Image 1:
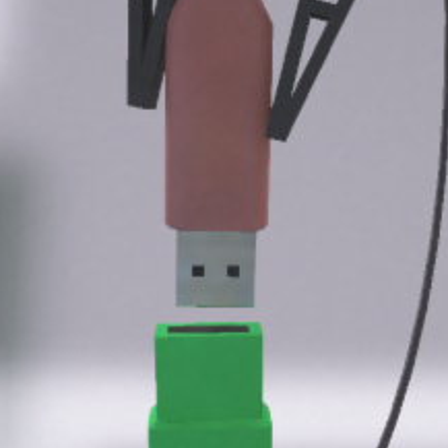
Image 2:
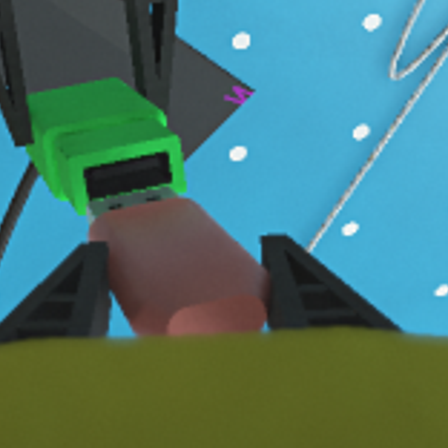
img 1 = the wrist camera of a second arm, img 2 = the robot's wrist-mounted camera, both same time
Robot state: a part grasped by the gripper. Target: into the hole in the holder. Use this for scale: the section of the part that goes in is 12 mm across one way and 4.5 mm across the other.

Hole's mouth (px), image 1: x=208, y=329
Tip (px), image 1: x=214, y=304
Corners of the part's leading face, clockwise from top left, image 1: x=176, y=300, x=252, y=301, x=254, y=308, x=175, y=307
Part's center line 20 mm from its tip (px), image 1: x=217, y=174
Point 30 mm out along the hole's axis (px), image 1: x=204, y=128
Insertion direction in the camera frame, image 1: [0.02, 0.94, 0.33]
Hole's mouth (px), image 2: x=128, y=175
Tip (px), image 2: x=129, y=209
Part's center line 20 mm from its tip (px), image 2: x=159, y=247
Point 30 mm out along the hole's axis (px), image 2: x=183, y=235
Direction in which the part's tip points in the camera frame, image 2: [-0.21, -0.14, 0.97]
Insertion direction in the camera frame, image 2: [-0.24, -0.17, 0.96]
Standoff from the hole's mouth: 0.003 m
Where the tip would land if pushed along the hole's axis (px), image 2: x=125, y=203
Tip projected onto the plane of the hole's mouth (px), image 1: x=215, y=322

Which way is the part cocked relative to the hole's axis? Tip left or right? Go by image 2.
Right

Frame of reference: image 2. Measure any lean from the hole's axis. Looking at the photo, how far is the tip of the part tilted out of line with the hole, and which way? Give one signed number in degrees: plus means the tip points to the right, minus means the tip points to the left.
2°

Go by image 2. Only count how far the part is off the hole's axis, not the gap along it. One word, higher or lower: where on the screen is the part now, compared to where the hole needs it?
lower

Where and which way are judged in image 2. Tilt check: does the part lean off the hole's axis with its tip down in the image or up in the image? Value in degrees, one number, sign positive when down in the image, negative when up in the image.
1
